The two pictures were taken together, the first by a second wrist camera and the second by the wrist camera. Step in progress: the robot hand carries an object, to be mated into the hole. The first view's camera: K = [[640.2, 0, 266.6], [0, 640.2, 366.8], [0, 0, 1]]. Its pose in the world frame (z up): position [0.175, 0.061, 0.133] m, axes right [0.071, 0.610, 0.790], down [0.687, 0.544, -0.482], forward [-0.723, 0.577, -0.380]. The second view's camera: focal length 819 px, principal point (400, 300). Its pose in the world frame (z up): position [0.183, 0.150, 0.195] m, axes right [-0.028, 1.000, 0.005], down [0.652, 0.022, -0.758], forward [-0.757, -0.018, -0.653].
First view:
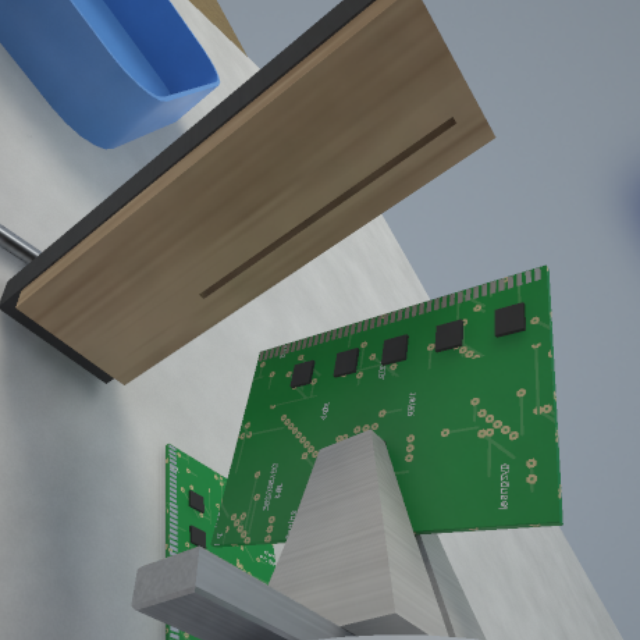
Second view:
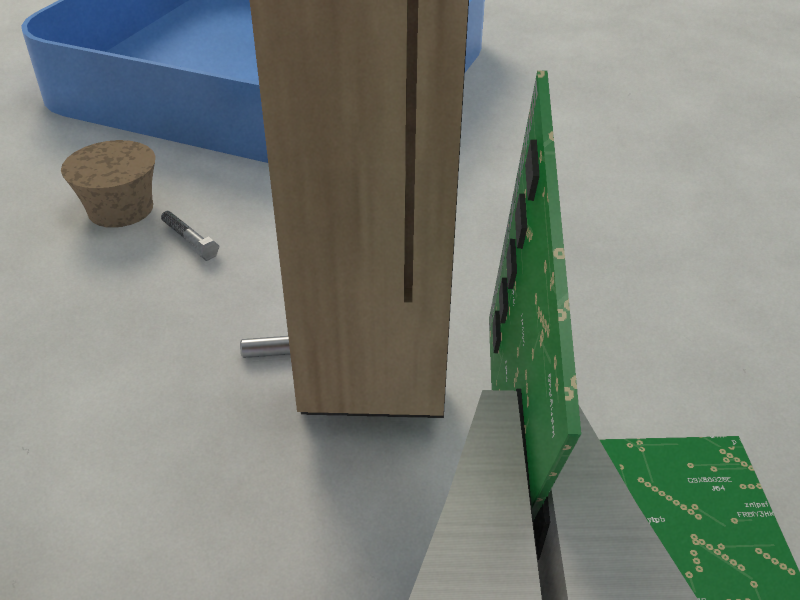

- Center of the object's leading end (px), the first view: (383, 316)
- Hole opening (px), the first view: (316, 216)
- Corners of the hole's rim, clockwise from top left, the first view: (202, 292), (447, 119), (451, 126), (207, 296)
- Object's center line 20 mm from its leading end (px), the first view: (374, 379)
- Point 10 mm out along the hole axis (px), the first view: (321, 236)
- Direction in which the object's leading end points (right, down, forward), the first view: [0.20, -0.82, 0.54]
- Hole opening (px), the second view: (410, 163)
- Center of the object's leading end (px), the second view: (511, 221)
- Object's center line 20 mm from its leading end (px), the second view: (516, 308)
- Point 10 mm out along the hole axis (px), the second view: (409, 187)
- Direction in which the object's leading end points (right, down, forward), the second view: [0.02, -0.87, 0.49]
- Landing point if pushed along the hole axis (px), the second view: (502, 154)
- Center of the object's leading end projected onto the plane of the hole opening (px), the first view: (365, 259)
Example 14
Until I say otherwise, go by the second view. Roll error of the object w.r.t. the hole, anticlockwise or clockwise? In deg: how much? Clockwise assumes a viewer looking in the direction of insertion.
0.0°
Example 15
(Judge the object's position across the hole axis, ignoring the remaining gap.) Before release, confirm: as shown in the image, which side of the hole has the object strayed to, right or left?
Right
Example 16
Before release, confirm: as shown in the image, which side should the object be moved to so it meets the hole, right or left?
Left
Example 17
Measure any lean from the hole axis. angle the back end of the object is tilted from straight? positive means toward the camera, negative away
-20.0°
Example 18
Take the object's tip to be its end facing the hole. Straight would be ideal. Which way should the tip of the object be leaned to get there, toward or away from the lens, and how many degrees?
Away from the lens, 20.0°
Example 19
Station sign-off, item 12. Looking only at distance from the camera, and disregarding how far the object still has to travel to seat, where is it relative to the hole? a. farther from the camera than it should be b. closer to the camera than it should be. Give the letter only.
b
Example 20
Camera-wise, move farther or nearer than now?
Farther
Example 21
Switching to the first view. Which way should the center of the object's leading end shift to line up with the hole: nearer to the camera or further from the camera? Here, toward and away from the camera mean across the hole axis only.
Nearer
